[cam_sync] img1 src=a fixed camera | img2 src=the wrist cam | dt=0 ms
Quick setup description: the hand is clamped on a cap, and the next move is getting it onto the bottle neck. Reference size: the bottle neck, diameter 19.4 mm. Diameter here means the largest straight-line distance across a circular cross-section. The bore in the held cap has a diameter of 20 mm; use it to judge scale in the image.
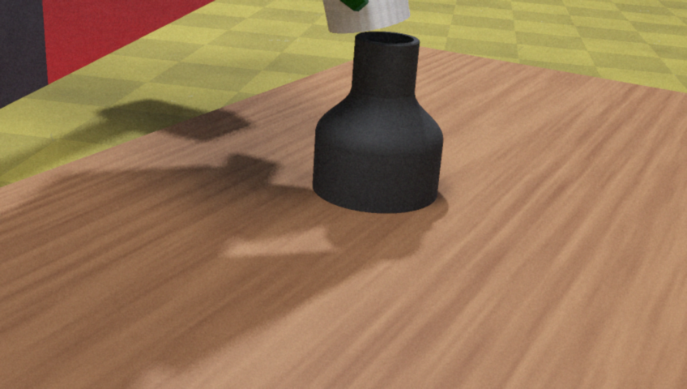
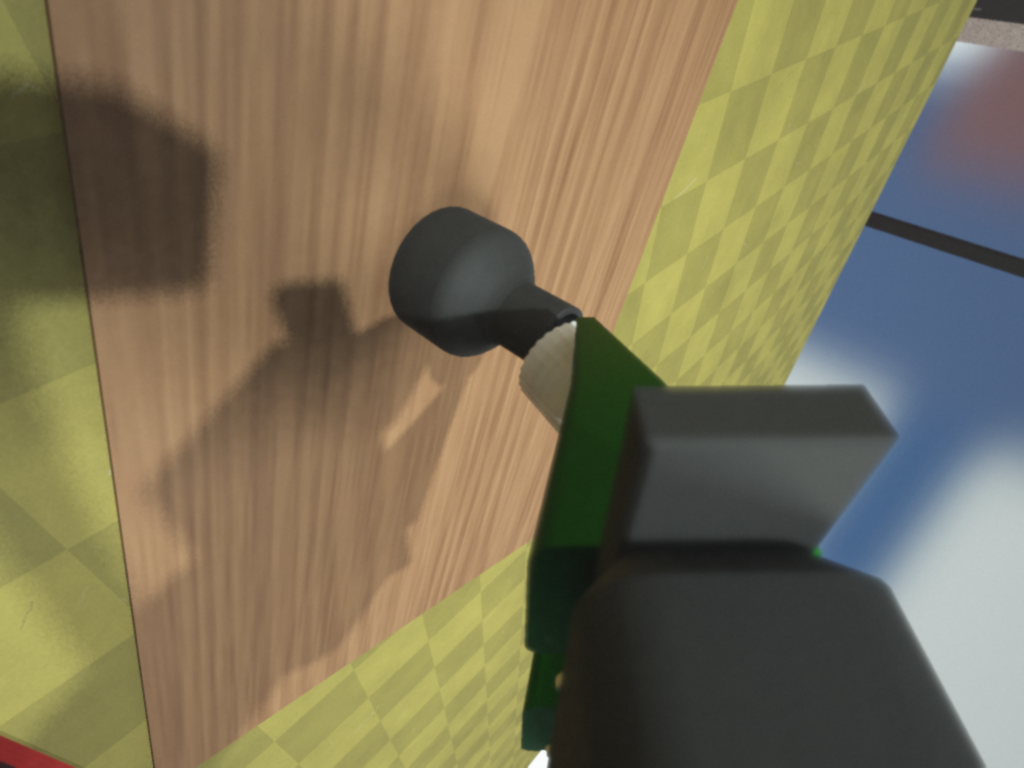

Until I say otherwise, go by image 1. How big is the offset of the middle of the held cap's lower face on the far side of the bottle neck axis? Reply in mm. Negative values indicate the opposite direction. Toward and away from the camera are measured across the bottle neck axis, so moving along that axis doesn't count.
-0.5
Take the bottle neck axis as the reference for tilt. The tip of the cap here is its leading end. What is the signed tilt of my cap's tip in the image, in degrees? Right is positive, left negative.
14°
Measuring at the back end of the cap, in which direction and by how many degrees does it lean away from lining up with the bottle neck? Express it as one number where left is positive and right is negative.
+14°
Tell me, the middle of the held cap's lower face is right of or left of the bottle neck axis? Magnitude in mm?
5.7 mm left
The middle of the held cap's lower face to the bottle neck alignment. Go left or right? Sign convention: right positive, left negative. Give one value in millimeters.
5.7
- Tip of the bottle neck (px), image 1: (387, 37)
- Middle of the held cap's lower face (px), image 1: (369, 22)
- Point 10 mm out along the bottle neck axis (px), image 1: (390, 3)
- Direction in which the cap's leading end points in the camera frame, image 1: [0.19, 0.91, 0.36]
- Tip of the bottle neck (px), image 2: (561, 341)
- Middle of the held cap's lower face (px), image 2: (558, 361)
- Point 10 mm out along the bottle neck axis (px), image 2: (591, 358)
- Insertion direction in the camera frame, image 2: [-0.72, -0.49, 0.50]
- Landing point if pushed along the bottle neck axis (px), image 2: (546, 354)
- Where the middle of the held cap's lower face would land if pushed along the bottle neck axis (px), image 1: (368, 36)
